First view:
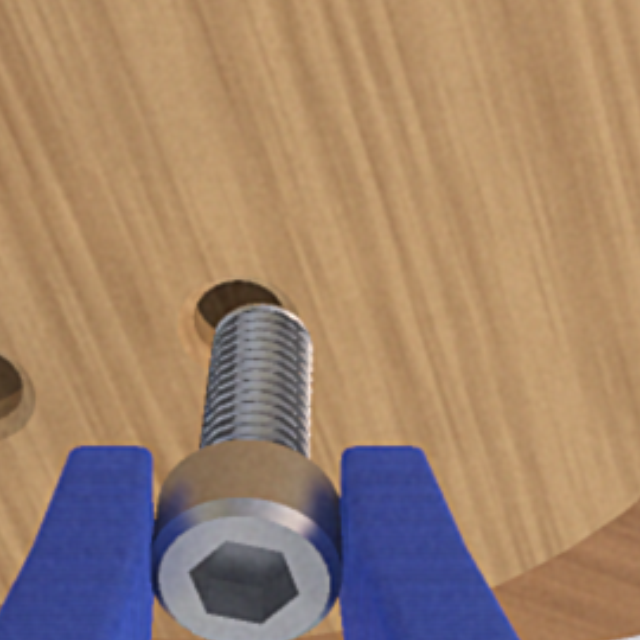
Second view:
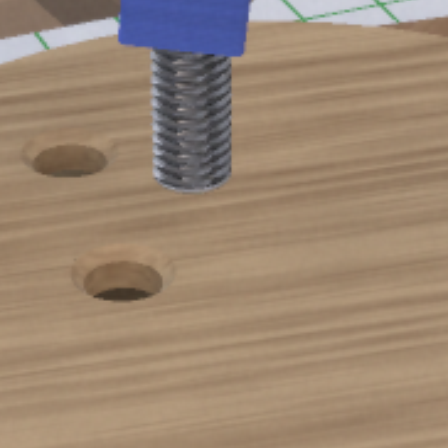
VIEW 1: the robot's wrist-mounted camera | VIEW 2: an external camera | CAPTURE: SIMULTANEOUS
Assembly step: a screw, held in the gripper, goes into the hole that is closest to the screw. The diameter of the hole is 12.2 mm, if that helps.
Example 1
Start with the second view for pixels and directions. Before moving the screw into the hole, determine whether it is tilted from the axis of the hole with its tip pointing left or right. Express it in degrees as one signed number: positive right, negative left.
0

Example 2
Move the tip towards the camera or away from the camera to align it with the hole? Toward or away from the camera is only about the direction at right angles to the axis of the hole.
away

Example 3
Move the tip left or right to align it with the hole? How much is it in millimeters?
left, 10.7 mm

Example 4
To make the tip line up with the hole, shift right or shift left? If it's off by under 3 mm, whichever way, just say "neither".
left
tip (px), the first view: (262, 343)
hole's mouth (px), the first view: (239, 327)
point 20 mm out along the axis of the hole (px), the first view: (232, 421)
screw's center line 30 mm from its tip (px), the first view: (249, 514)
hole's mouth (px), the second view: (123, 272)
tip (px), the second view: (192, 175)
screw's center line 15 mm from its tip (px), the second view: (191, 86)
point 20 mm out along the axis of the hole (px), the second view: (120, 159)
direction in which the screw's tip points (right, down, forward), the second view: [0.03, 0.86, 0.51]
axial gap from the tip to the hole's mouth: 19.6 mm
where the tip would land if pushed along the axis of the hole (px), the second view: (193, 286)
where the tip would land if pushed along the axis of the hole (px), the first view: (266, 256)

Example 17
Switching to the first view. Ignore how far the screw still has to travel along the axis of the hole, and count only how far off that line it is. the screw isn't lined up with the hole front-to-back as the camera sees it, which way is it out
forward, toward the camera

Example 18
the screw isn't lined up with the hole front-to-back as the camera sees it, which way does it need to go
back, away from the camera
